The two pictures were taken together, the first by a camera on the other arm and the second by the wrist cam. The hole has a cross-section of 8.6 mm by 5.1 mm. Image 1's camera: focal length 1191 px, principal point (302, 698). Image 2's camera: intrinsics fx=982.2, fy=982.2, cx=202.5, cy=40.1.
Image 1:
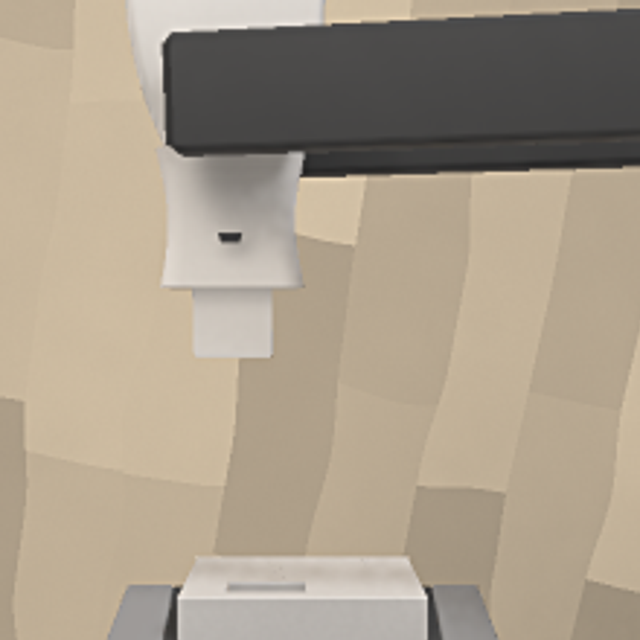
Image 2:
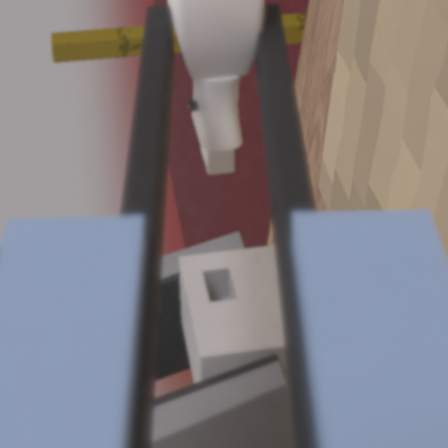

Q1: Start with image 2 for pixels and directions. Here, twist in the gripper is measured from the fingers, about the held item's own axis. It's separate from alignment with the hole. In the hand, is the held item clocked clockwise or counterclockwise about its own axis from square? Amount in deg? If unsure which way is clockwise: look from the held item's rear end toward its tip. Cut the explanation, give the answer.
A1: counterclockwise, 9 deg

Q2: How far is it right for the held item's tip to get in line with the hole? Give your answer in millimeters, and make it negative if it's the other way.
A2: 0.0

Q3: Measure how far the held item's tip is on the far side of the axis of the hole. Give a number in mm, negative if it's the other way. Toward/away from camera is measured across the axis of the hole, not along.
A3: 3.2

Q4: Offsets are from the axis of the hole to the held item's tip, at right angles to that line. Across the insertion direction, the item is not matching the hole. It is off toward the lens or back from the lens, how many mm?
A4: Back from the lens, 3.2 mm.
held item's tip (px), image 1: (234, 357)
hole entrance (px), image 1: (266, 586)
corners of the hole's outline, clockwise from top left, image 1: (228, 582), (304, 582), (304, 591), (226, 591)
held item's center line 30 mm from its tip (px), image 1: (229, 41)
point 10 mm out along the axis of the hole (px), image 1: (265, 496)
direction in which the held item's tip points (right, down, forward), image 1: [0.00, 0.95, 0.30]
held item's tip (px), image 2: (217, 161)
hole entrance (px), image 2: (220, 284)
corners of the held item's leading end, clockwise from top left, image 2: (201, 150), (225, 148), (233, 171), (208, 174)
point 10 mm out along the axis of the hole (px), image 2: (219, 240)
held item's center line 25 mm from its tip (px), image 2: (213, 32)
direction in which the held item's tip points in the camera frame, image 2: [0.03, 0.90, 0.44]
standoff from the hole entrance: 24.6 mm
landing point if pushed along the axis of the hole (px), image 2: (219, 272)
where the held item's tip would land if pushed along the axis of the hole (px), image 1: (237, 585)
